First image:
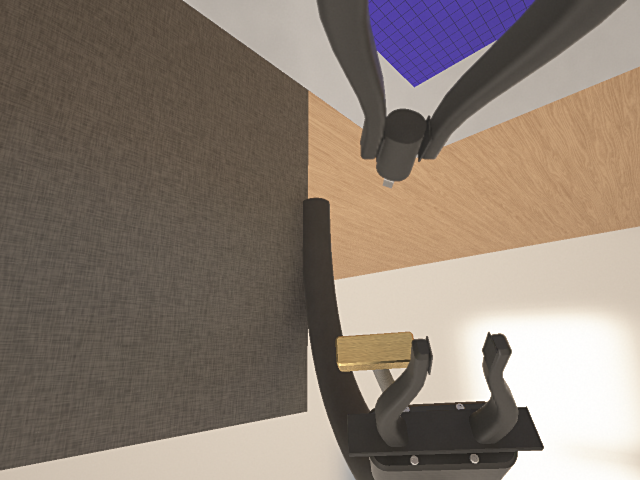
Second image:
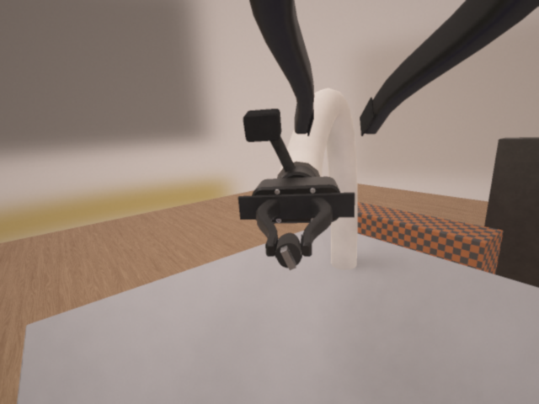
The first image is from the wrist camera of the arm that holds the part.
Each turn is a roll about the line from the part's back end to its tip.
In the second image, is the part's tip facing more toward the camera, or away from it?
Toward
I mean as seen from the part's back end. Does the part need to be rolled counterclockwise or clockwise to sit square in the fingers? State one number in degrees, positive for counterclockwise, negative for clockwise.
23
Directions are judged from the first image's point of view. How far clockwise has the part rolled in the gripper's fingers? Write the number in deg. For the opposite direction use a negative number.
23
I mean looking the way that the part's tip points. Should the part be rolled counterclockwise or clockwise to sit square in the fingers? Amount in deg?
Counterclockwise, 23 degrees
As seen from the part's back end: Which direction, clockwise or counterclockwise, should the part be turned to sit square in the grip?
Counterclockwise
